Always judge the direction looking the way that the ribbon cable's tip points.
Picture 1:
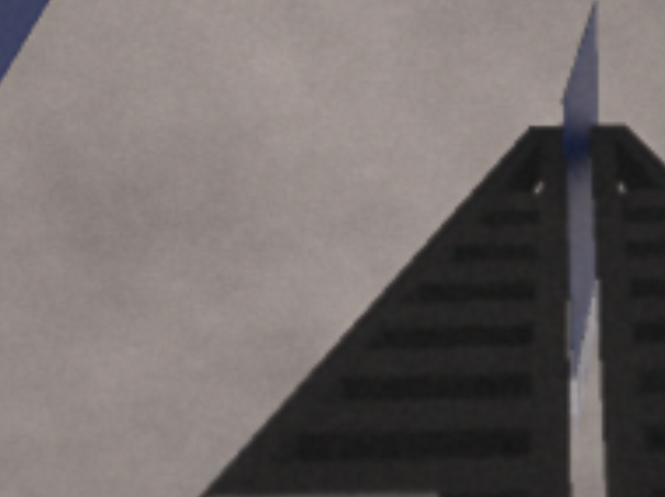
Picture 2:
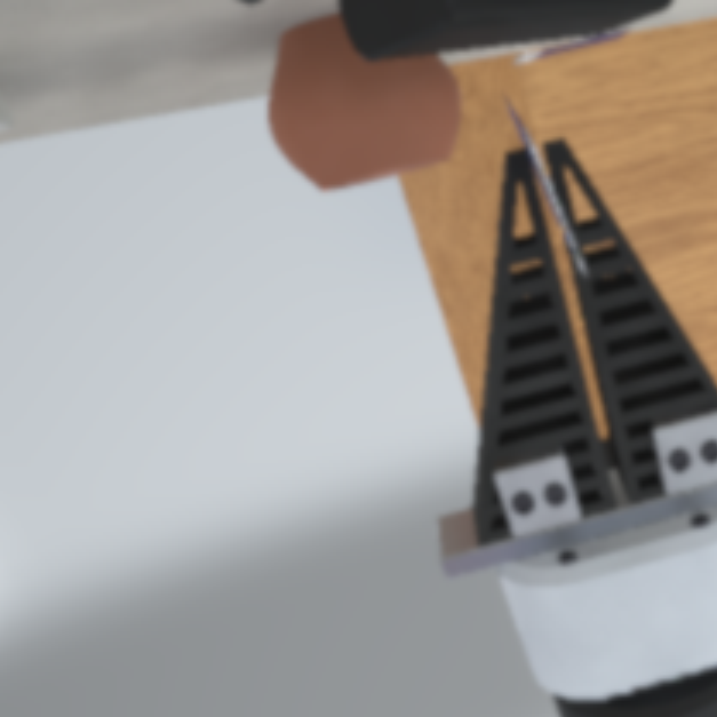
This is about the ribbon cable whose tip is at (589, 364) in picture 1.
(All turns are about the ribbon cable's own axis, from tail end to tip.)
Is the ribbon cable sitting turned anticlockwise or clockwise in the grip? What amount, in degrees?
clockwise, 11°
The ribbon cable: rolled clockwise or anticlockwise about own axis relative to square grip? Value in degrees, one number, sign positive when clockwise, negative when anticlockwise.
11
